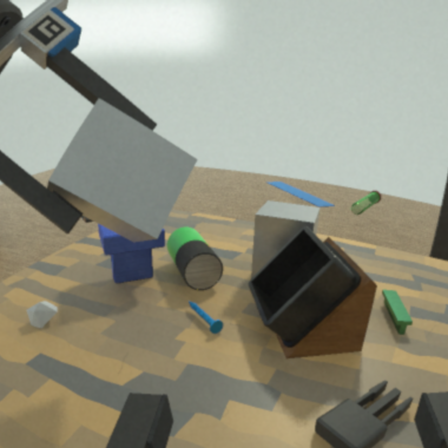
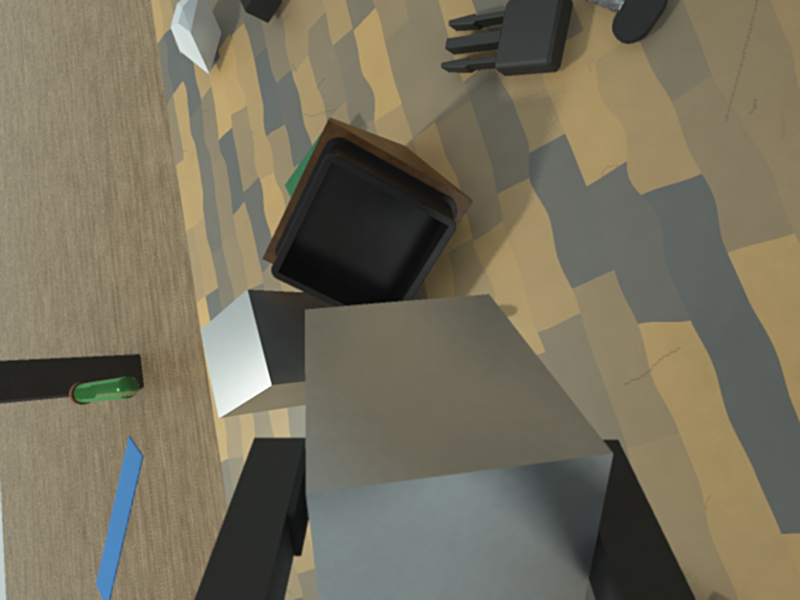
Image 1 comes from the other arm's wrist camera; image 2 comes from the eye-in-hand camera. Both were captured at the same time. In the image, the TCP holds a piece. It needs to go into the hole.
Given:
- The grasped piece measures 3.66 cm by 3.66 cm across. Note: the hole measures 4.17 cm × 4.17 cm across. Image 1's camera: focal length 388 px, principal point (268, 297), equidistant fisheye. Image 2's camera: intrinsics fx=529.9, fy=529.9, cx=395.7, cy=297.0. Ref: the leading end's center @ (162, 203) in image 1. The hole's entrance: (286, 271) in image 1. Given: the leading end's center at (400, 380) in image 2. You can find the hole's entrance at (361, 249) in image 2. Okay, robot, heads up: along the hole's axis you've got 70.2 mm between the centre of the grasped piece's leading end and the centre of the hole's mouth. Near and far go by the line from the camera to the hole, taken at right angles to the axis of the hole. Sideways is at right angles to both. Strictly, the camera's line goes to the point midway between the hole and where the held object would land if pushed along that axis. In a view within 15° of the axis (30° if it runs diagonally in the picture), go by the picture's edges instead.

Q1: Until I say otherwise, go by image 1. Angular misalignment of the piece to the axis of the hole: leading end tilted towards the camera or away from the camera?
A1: Away
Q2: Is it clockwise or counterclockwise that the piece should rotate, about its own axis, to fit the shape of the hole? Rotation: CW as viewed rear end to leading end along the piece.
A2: Clockwise
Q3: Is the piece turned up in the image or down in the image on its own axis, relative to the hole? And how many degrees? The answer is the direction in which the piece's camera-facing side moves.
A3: 30° up
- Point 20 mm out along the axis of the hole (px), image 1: (259, 247)
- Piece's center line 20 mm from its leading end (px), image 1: (123, 180)
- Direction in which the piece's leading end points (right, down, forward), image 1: [0.73, 0.40, 0.55]
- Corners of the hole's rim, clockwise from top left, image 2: (331, 162), (449, 226), (387, 325), (277, 272)
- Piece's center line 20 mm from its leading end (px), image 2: (419, 442)
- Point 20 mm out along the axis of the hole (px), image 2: (356, 274)
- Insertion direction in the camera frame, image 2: [0.01, -0.44, 0.90]
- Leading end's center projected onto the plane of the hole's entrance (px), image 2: (400, 255)
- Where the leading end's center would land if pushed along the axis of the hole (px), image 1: (272, 292)
